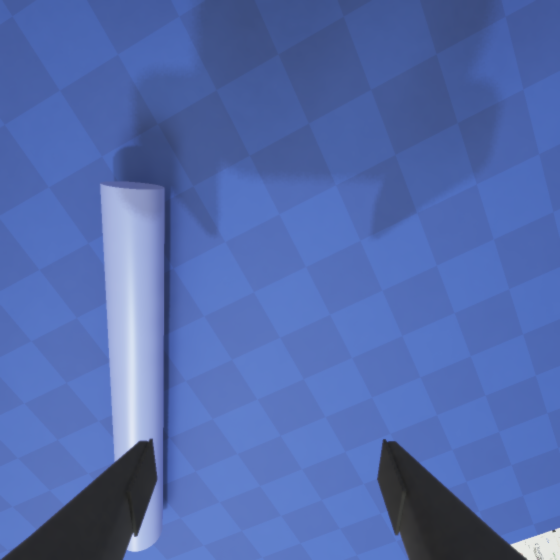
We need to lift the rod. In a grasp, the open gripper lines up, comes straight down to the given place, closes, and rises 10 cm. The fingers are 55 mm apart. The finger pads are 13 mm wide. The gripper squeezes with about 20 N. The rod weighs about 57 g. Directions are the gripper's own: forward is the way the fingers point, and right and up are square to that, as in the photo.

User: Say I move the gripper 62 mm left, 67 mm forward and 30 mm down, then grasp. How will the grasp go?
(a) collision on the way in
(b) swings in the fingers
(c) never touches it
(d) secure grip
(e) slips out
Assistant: d

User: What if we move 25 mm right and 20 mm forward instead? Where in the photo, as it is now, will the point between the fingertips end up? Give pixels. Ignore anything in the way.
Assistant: [351, 406]

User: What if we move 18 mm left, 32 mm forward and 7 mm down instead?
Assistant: [214, 399]
